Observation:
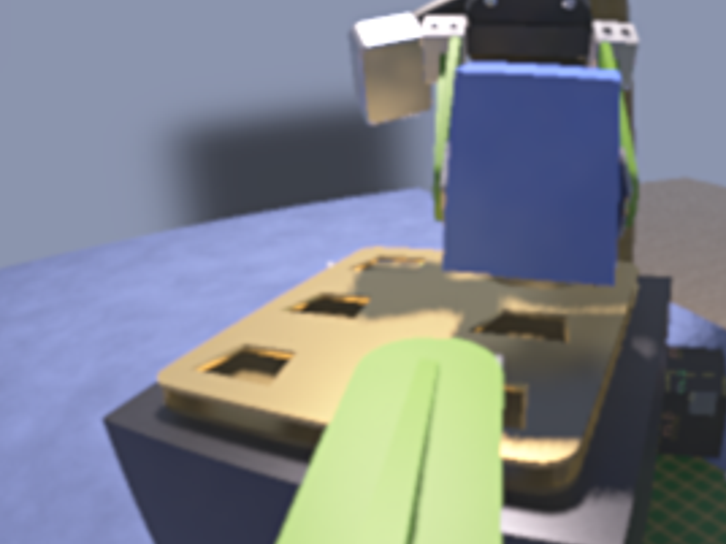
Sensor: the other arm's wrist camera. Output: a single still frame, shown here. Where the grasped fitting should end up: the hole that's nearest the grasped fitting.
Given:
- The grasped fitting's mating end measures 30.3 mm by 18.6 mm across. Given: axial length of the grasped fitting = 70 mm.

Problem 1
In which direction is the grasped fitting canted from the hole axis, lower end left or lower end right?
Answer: Left
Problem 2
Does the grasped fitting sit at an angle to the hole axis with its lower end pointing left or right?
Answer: Left
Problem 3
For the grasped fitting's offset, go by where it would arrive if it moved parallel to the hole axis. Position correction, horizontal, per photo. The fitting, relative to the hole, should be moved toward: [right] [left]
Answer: Left
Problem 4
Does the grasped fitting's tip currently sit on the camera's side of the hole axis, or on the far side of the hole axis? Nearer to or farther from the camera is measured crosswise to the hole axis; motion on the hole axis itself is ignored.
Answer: Far side
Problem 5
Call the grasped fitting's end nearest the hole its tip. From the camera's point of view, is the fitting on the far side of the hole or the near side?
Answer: The far side
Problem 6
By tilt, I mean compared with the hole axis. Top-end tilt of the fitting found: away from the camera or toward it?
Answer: The top end is tilted 6° toward the camera.
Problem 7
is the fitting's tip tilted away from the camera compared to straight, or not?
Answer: yes
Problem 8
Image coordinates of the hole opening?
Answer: [525, 323]
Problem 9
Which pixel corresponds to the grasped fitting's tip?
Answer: [530, 281]
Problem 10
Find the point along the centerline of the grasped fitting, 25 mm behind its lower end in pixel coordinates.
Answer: [534, 211]
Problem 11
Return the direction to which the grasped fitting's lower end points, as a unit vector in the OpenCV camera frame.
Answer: [-0.03, 0.89, 0.46]
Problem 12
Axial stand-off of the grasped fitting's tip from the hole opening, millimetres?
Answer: 11.3 mm
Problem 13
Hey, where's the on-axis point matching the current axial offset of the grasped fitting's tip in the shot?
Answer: [524, 291]
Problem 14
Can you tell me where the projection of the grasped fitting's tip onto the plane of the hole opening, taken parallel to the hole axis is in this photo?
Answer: [531, 312]
